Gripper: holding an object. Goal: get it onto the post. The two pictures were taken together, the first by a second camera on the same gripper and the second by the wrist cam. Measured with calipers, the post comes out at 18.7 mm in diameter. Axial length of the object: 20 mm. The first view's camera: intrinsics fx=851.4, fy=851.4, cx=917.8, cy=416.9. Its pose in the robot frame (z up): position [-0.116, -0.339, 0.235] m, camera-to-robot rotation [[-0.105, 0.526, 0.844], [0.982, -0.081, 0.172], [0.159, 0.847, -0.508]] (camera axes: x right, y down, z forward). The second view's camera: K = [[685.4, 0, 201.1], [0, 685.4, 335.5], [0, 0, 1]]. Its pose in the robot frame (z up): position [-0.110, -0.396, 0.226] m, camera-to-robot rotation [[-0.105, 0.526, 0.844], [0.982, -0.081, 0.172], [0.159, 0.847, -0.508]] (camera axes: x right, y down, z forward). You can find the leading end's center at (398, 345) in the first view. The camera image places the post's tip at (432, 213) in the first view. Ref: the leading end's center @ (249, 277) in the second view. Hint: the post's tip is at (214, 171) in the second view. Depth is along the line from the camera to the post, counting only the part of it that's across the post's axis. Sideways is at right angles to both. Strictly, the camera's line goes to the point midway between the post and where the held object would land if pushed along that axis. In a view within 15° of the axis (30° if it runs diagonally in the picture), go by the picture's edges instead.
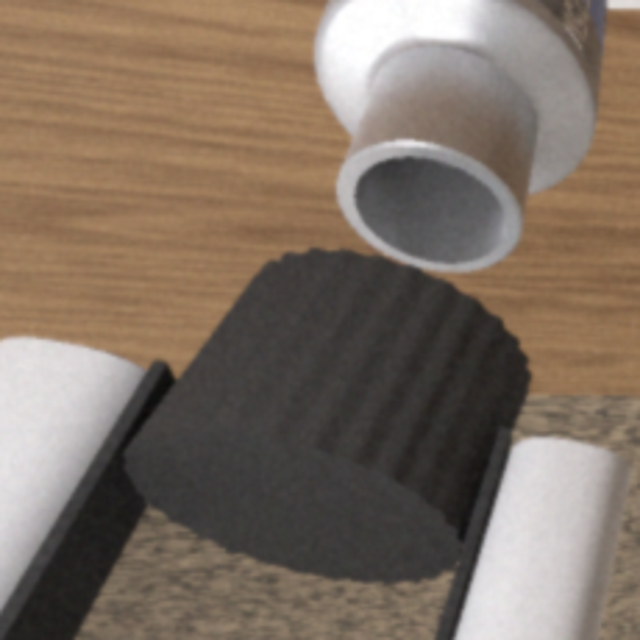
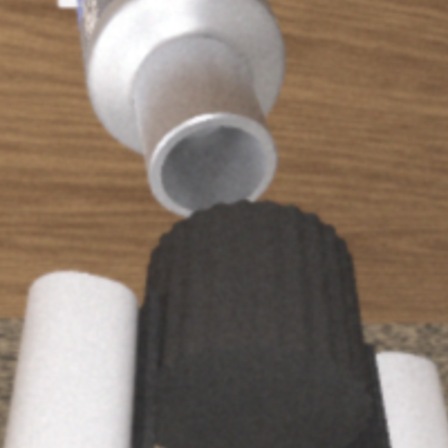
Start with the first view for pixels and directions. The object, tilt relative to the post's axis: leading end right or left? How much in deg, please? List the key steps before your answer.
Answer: Leading end at (398, 345)
10 mm back along its center line: (354, 425)
If it were straight, that would be at (377, 425)
The difference has a component of 22.4 px left
At about 12.88 px/mm, that's 22.4 / 12.88 = 1.7 mm
Its tail end leans asin(1.7 / 10) = 10° that way, so its leading end points right
Answer: 10 degrees right
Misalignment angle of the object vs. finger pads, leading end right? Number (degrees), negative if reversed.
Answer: 4
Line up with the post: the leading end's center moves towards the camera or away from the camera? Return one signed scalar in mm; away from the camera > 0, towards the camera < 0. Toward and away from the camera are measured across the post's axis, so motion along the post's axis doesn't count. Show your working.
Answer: The first view: leading end at (398, 345), post at (432, 213)
The second view: leading end at (249, 277), post at (214, 171)
Let g be the gap along the axis, d the offset away from the first view's camera, and s the offset to the right in the first view
s ≈ 0.0 mm
In the first view it looks 13.4 mm out along the axis: 0.66 g + 0.75 d = 13.4
In the second view it looks 0.7 mm across the axis (right is positive): -0.72 d + 0.69 s = 0.7
Solving: g = 21.4 mm, d = -1.0 mm
Answer: 1.0
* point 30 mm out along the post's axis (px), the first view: (378, 420)
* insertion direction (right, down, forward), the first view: [-0.17, -0.79, 0.59]
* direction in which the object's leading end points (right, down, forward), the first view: [0.03, -0.79, 0.61]
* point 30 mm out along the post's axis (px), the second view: (260, 338)
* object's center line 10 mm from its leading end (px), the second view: (250, 342)
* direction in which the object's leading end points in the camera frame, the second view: [0.03, -0.79, 0.61]
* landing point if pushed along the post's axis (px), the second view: (217, 166)
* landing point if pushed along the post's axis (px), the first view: (434, 207)
